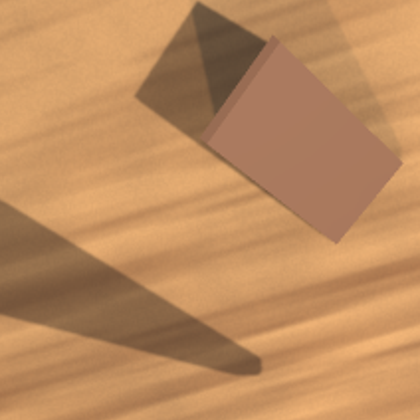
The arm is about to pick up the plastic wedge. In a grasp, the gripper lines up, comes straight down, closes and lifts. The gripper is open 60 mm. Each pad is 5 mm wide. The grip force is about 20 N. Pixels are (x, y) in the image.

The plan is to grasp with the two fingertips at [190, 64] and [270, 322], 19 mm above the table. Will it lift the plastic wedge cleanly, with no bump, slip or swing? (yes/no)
no
